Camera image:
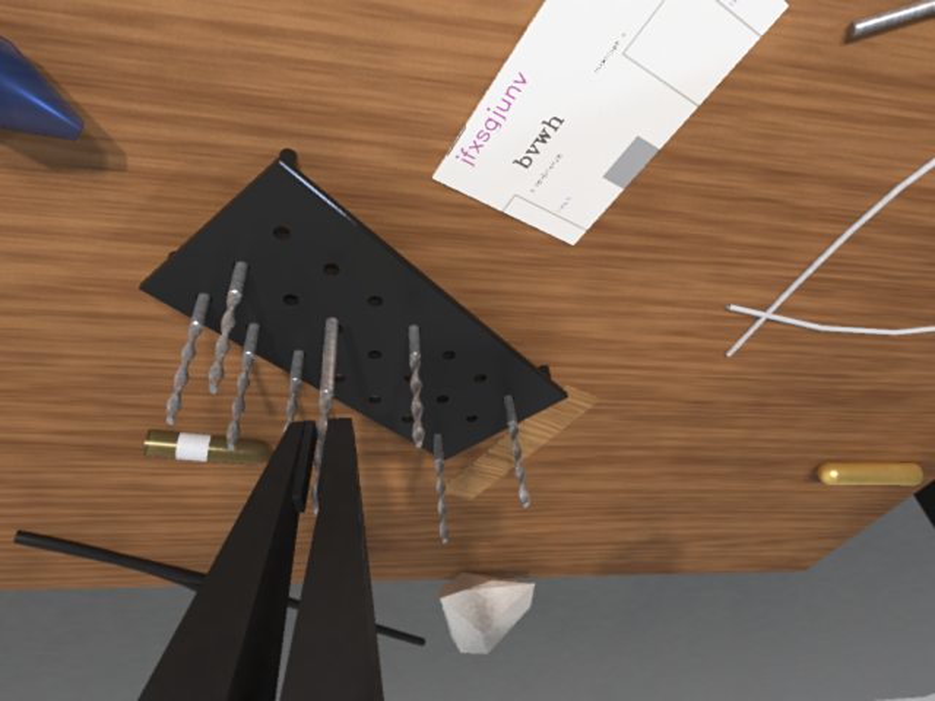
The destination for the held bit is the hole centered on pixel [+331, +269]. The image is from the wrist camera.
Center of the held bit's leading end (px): [332, 321]
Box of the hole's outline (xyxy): [323, 263, 339, 275]
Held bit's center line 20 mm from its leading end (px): [328, 373]
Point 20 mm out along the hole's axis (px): [327, 316]
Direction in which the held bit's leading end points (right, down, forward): [-0.09, -0.74, 0.66]
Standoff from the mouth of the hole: 14.6 mm
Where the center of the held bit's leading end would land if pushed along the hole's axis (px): [334, 287]
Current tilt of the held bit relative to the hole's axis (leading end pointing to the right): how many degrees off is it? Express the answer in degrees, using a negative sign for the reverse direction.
0
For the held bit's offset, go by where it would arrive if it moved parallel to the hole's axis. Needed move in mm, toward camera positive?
7.1 mm
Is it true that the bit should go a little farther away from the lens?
No
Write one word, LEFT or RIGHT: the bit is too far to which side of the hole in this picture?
RIGHT
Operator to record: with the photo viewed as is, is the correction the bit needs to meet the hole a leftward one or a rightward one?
Leftward
